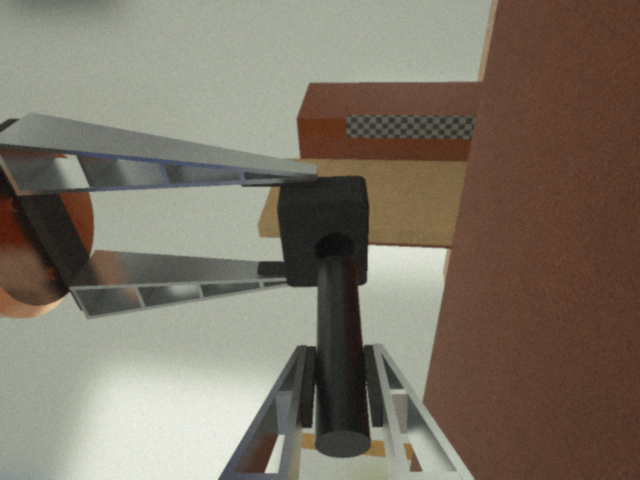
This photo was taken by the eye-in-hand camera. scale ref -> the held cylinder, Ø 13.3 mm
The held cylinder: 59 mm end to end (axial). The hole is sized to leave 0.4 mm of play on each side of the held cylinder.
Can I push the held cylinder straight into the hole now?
Yes. It's lined up and straight, so guide it straight in.
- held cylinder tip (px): x=337, y=269
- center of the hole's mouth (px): x=336, y=249
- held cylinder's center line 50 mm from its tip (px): x=341, y=407
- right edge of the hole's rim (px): x=355, y=249
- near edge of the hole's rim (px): x=335, y=234
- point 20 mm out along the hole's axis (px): x=337, y=290
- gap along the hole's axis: 10.5 mm
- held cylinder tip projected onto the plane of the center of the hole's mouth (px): x=336, y=249
